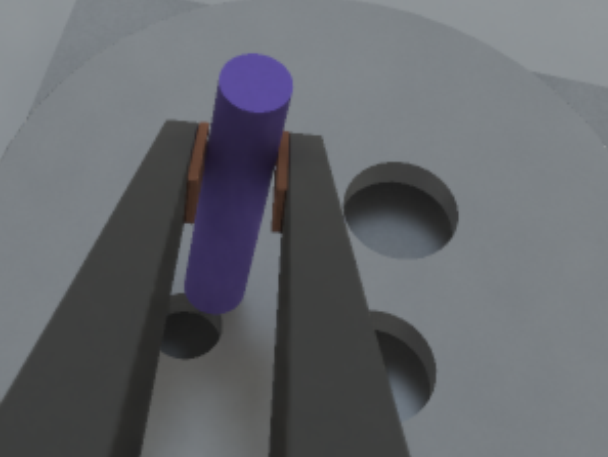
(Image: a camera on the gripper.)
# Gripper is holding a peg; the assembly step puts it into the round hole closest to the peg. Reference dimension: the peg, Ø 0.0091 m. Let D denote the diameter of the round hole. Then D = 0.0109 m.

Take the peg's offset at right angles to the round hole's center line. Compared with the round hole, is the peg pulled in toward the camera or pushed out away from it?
Pushed out

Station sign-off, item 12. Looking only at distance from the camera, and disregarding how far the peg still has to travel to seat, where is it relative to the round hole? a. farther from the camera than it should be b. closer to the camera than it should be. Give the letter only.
a

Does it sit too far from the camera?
Yes.

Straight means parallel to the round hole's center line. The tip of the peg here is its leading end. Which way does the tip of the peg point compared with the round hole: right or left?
Left

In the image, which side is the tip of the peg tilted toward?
Left

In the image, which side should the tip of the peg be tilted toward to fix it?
Right

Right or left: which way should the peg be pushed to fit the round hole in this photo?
It should be pushed to the left.

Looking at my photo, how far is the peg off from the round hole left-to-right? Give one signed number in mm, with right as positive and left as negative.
+3.9 mm
